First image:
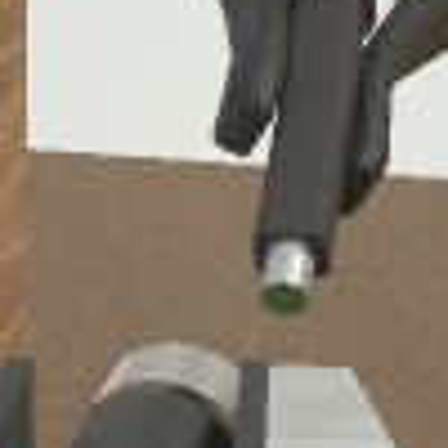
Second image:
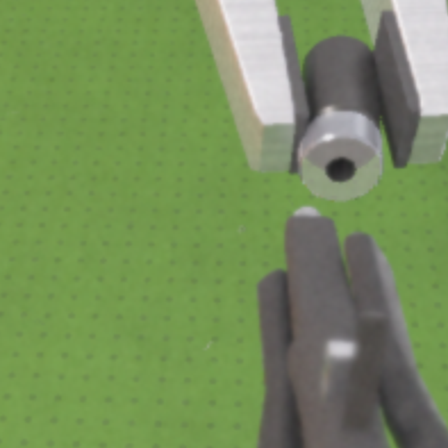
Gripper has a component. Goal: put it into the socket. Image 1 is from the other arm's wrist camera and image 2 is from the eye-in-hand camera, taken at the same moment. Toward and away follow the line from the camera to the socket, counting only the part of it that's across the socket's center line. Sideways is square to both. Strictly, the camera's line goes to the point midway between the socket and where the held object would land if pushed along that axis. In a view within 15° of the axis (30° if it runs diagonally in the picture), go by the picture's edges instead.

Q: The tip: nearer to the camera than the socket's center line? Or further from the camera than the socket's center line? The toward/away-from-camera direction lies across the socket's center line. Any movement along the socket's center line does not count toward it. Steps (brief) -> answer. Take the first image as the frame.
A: The first image: tip at (284, 299), socket at (182, 415)
The second image: tip at (306, 219), socket at (340, 170)
Let g be the gap along the axis, d the offset away from the first image's camera, and s the offset to the right in the first image
s ≈ 3.4 mm
In the first image it looks 11.0 mm out along the axis: 0.53 g - 0.85 d + 0.02 s = 11.0
In the second image it looks 6.0 mm out along the axis: 0.59 g + 0.78 d + 0.2 s = 6.0
Solving: g = 14.3 mm, d = -4.0 mm
Answer: nearer

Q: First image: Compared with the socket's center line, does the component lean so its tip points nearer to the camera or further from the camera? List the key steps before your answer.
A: Tip at (284, 299)
30 mm back along its center line: (324, 57)
If it were straight, that would be at (343, 154)
The difference has a component of 88.5 px nearer to the camera
At about 10.52 px/mm, that's 88.5 / 10.52 = 8.4 mm
Its rear end leans asin(8.4 / 30) = 16° that way, so its tip points further from the camera
Answer: further

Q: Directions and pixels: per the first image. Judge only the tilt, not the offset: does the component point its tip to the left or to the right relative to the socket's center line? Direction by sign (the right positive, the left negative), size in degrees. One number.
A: 9
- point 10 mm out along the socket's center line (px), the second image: (341, 215)
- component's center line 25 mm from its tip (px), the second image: (321, 306)
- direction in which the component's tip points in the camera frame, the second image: [0.06, -0.44, 0.89]
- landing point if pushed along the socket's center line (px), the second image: (308, 153)
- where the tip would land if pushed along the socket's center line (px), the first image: (247, 389)

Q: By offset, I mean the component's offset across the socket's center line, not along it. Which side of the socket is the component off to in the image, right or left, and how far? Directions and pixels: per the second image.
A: Left, 4.4 mm

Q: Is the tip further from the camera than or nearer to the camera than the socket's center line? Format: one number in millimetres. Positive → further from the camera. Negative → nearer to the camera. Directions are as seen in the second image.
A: -2.9

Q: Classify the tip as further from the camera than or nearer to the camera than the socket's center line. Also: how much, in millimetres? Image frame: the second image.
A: 2.9 mm nearer
